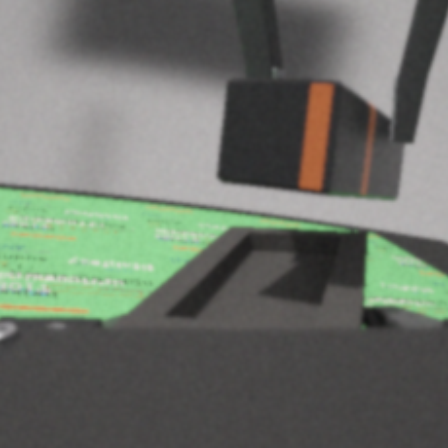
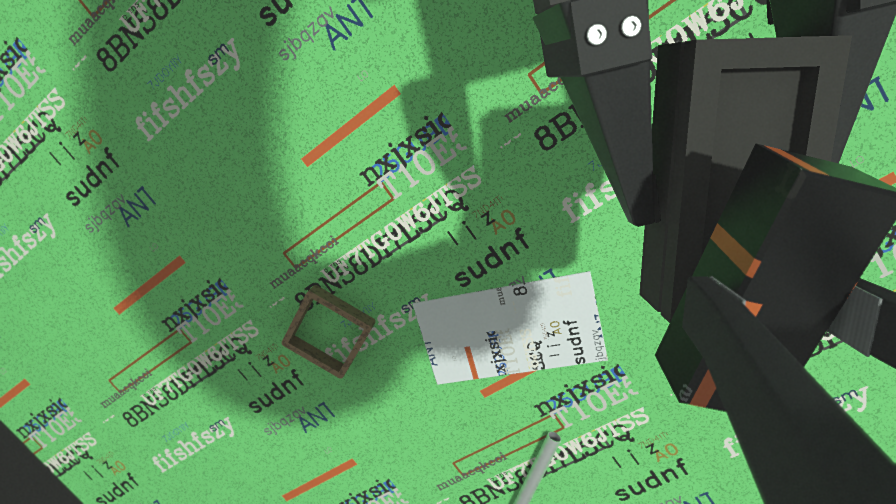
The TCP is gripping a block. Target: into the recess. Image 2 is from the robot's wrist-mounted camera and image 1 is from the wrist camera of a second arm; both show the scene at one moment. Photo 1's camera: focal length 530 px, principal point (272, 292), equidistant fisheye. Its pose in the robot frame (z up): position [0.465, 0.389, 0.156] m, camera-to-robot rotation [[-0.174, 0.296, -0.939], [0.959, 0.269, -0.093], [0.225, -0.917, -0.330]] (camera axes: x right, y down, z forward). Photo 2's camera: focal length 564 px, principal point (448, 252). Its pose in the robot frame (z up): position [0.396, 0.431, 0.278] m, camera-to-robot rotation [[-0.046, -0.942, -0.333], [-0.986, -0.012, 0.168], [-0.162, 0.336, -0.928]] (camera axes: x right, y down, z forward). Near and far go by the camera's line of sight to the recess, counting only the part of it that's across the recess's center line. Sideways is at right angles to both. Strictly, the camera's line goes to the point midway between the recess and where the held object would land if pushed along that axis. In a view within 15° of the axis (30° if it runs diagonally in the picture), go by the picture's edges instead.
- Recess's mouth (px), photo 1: (272, 267)
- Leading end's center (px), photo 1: (324, 193)
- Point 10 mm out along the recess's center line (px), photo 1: (272, 220)
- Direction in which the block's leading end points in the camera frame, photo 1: [-0.11, 0.97, 0.21]
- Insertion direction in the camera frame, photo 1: [0.00, 0.94, 0.34]
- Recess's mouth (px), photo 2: (754, 189)
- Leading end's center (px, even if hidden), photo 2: (743, 267)
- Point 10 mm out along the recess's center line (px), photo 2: (778, 196)
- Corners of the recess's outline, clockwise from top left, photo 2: (721, 69), (819, 66), (784, 294), (696, 299)
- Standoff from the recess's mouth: 1.35 cm
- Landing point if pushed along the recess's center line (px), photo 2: (714, 251)
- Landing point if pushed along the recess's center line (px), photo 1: (322, 249)
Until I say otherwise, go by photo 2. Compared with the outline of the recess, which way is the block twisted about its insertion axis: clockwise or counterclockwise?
It's twisted clockwise.
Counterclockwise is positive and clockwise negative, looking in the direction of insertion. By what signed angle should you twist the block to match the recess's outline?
+14°
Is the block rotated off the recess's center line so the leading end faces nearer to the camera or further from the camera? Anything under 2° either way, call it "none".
none
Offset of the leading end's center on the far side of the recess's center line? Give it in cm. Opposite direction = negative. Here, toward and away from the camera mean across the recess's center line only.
-0.12
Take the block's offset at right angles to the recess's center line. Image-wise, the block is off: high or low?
Low
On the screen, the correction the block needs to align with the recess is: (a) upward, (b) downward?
(a) upward
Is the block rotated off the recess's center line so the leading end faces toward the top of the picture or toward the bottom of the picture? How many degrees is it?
10° up
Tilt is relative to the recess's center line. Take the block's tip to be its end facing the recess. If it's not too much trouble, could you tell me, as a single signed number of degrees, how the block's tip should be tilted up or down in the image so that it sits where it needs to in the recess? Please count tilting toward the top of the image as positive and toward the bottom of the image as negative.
-10°
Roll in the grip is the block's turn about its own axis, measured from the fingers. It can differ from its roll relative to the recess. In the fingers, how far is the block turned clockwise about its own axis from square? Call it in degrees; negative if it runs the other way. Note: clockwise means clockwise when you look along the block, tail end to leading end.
13
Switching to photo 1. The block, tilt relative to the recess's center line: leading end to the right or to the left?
Left
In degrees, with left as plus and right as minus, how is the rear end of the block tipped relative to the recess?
-6°
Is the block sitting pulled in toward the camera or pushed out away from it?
Pushed out away from the camera, 15.0 mm.
